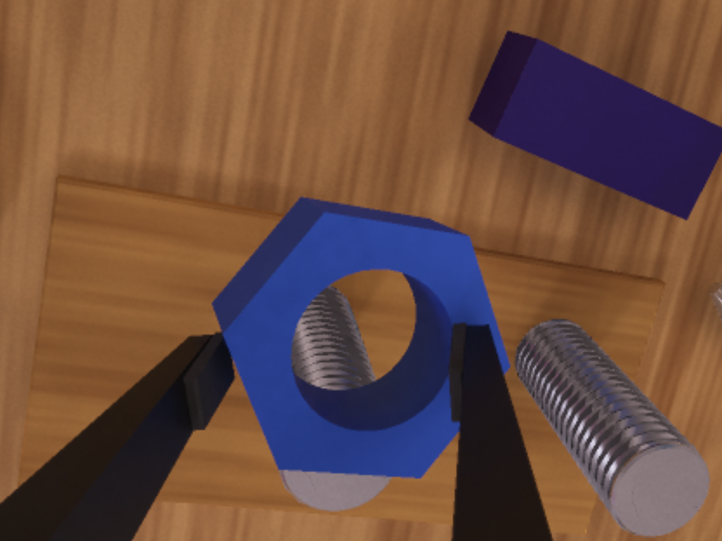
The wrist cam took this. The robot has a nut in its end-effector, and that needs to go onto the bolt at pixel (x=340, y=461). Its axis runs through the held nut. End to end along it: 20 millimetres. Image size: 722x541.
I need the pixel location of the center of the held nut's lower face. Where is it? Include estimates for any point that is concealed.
[345, 319]
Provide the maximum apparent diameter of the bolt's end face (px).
114
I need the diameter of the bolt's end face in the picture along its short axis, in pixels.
97
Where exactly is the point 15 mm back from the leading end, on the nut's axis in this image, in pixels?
[366, 342]
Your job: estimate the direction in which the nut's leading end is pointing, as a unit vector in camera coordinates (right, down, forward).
[-0.33, -0.18, 0.93]
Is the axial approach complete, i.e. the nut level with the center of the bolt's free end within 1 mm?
no
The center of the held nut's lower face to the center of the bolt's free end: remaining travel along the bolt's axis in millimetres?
12.5 mm
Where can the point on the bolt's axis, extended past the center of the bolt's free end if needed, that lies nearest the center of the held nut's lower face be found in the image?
[347, 497]
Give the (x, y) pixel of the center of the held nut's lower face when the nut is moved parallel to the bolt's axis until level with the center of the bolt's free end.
[337, 294]
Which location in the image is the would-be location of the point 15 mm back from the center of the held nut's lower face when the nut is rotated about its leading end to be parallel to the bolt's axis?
[357, 355]
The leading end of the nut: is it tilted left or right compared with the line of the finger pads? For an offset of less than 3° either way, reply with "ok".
left
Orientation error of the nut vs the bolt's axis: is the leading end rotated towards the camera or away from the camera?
away
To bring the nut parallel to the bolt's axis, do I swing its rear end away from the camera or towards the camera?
away
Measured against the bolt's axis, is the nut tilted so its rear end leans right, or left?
right
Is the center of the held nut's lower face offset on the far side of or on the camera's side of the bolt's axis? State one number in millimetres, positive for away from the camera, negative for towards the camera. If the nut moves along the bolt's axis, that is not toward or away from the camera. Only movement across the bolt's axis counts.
-33.9
